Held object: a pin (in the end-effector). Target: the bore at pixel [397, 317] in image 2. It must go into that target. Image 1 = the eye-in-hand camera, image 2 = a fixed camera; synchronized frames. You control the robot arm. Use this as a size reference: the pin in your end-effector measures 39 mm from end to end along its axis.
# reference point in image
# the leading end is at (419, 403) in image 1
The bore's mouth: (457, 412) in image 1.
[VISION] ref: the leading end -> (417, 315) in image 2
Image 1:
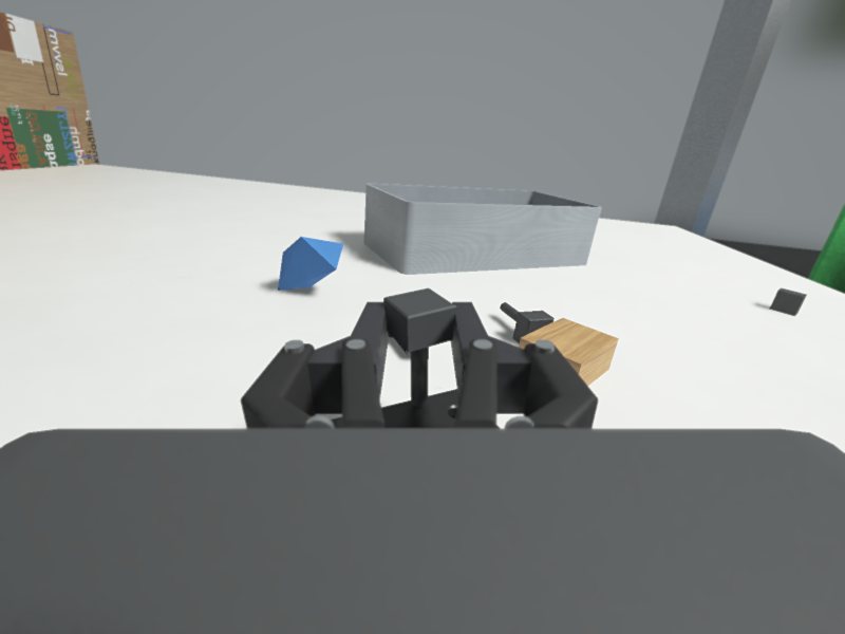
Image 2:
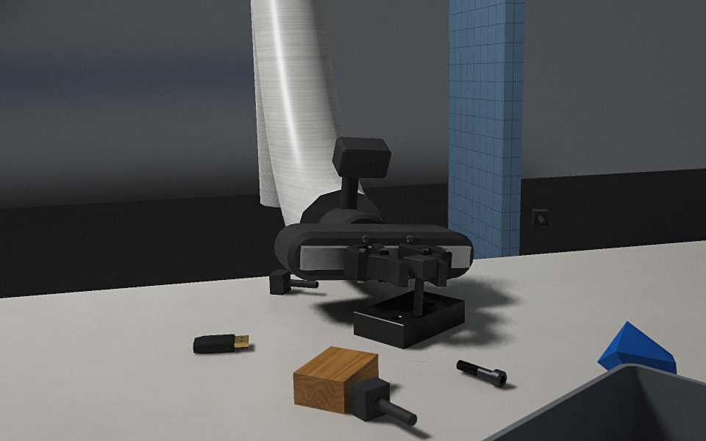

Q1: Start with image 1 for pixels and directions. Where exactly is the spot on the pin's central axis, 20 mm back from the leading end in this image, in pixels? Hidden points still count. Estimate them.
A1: (419, 353)

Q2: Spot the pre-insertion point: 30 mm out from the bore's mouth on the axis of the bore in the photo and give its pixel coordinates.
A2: (470, 332)

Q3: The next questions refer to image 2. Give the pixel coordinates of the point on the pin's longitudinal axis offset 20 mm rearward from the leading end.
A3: (419, 285)

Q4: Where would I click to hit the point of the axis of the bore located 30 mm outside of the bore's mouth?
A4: (396, 273)

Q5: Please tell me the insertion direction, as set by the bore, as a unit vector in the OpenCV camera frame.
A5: [0.02, 0.98, 0.20]

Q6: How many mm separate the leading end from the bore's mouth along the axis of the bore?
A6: 0 mm

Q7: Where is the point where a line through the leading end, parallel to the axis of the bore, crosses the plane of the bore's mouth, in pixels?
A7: (417, 316)

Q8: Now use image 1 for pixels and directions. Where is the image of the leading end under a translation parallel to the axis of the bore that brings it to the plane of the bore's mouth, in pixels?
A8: (419, 404)

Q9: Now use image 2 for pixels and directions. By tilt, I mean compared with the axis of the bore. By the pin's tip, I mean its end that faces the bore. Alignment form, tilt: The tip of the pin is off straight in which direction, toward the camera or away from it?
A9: The tip is off straight by 4° toward the camera.

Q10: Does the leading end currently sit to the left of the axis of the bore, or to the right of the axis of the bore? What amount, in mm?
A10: right, 13 mm

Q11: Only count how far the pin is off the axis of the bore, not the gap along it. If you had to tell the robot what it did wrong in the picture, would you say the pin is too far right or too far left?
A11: I'd say it's too far right.

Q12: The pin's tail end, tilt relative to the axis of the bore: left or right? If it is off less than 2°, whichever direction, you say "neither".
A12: right

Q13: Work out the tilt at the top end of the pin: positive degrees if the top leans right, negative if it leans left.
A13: +4°

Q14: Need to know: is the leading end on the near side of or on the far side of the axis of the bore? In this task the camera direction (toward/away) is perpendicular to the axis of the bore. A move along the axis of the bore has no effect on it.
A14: far side

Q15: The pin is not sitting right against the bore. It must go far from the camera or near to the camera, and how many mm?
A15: Near to the camera, by 2 mm.

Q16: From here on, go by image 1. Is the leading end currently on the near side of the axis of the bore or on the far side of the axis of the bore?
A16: far side
